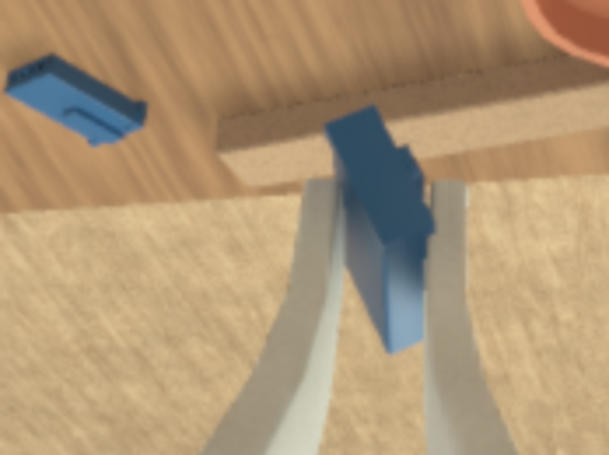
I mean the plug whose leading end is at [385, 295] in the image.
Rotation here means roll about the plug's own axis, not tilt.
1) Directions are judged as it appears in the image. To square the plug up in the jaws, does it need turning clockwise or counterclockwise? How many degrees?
27° clockwise
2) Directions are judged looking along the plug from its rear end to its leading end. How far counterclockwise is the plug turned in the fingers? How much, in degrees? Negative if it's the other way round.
27
